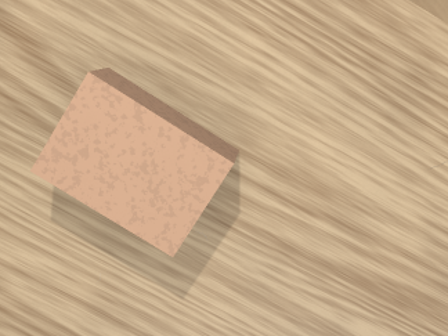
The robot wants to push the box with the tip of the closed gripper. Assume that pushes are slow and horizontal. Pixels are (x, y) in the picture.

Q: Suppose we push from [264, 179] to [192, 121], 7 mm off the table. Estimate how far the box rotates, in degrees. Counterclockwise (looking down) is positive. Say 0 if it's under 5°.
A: 38

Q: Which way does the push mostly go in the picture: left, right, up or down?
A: left
